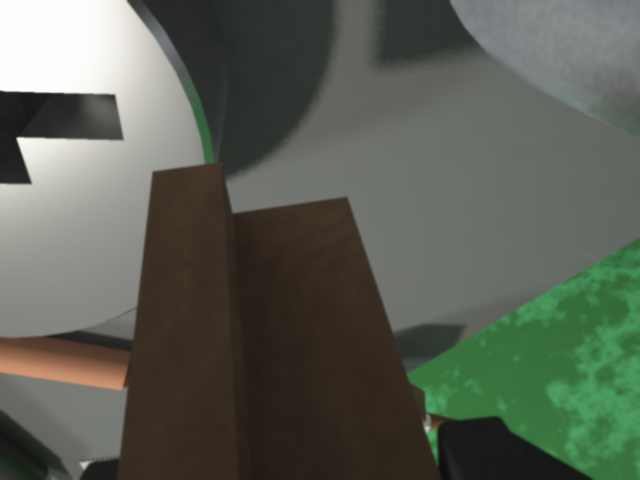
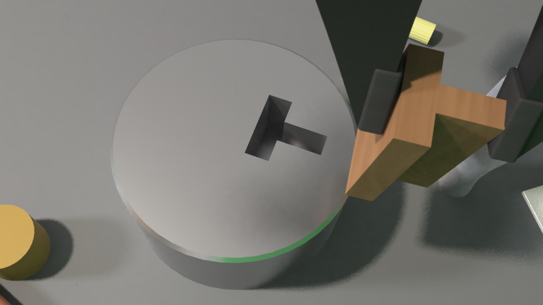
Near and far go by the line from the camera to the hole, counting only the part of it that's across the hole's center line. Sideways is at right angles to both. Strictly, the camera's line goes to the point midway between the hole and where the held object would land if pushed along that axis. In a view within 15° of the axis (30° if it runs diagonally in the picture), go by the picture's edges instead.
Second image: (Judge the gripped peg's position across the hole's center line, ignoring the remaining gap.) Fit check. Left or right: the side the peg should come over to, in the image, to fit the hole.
Left

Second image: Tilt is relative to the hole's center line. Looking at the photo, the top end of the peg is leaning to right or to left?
right

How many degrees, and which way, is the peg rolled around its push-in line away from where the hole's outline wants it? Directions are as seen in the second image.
7° counterclockwise.

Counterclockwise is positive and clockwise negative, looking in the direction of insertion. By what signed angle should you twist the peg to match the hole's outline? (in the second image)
-7°

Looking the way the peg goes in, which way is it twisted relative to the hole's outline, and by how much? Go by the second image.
Counterclockwise, 7°

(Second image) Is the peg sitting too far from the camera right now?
No

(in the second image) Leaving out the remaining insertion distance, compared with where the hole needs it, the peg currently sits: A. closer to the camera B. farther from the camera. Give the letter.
A

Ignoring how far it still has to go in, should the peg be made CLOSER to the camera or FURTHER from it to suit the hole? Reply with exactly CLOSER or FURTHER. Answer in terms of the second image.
FURTHER

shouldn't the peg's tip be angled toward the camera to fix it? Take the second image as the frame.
yes
